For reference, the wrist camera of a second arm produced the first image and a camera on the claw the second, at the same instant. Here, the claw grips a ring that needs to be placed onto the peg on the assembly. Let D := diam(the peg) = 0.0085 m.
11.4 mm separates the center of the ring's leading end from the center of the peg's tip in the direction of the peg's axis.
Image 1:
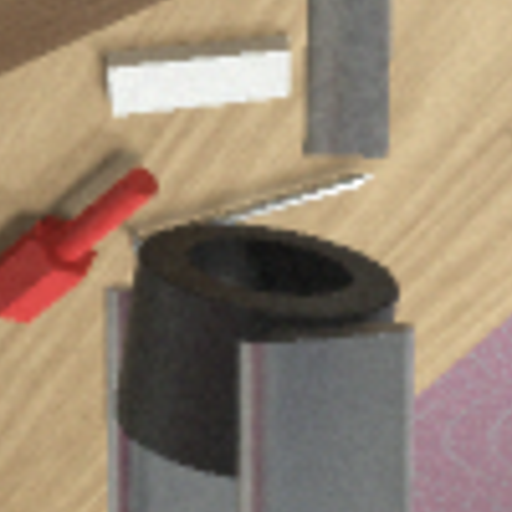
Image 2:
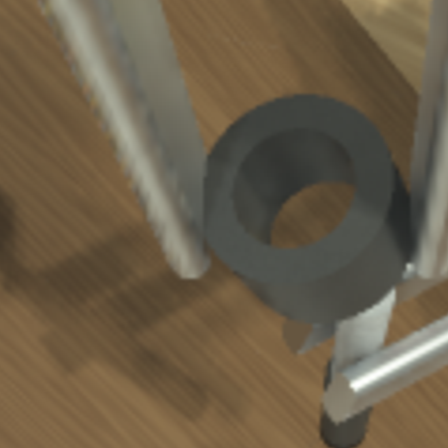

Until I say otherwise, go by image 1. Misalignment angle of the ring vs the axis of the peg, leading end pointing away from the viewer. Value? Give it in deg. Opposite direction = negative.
-14
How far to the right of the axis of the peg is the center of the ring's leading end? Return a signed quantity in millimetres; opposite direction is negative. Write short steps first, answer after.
Leading end at (270, 265), peg at (345, 156)
Gap along the axis ≈ 11.4 mm
Pushed straight on, it lands at (273, 154)
Its miss has a component of 72.0 px to the left
Scale that way ≈ 9.86 px/mm
Offset = 72.0 / 9.86 = 7.3 mm
So: -7.3
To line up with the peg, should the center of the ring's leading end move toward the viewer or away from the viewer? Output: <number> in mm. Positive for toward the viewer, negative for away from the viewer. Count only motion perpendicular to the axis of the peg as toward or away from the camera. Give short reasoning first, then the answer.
Image 1: leading end at (270, 265), peg at (345, 156)
Image 2: leading end at (326, 236), peg at (368, 291)
Let g be the gap along the axis, d the offset away from image 1's camera, and s the offset to the right in image 1
s ≈ -7.3 mm
In image 1 it looks 11.4 mm out along the axis: 1.0 g - 0.01 d = 11.4
In image 2 it looks -7.5 mm across the axis (right is positive): -0.79 d + 0.61 s = -7.5
Solving: g = 11.4 mm, d = 3.9 mm
So: 3.9
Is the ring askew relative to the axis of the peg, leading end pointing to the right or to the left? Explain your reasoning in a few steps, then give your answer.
Leading end at (270, 265)
10 mm back along its center line: (255, 355)
If it were straight, that would be at (267, 362)
The difference has a component of 13.4 px to the left
At about 9.7 px/mm, that's 13.4 / 9.7 = 1.4 mm
Its back end leans asin(1.4 / 10) = 8° that way, so its leading end points to the right
So: Right
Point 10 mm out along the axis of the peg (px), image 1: (342, 255)
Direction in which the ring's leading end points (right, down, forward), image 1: [0.18, -0.95, -0.24]
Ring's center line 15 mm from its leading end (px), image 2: (298, 195)
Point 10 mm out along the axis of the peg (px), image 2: (372, 270)
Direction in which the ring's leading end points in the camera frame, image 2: [0.22, 0.23, 0.95]
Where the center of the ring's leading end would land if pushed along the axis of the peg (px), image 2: (324, 262)
